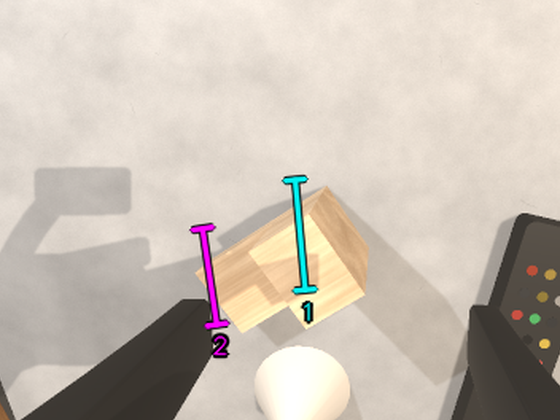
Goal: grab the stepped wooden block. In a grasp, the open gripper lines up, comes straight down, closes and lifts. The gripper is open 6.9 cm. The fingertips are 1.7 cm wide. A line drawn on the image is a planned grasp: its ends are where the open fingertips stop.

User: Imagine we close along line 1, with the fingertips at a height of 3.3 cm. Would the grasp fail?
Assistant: Yes.
